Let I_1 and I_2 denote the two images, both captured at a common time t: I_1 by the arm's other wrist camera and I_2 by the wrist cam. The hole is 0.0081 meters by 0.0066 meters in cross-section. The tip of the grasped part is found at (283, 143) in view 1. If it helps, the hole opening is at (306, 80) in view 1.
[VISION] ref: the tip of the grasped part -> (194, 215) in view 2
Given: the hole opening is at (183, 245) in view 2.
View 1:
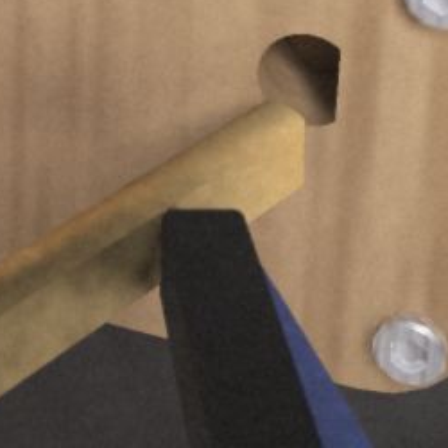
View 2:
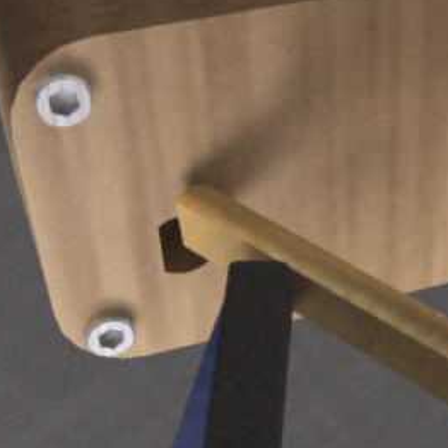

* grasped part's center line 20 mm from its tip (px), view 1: (116, 251)
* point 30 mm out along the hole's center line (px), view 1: (229, 288)
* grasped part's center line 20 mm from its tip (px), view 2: (322, 289)
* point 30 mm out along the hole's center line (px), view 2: (259, 428)
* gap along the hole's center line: 1.7 mm
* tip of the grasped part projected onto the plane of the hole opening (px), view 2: (190, 206)
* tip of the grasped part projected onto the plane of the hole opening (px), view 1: (286, 133)
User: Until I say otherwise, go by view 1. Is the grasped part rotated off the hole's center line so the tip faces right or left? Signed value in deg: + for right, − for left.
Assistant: 24
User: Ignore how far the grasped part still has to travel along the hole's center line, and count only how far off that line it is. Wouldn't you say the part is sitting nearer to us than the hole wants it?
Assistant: No
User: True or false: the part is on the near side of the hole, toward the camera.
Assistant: False
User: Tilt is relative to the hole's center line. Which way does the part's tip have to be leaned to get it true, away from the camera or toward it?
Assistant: Away
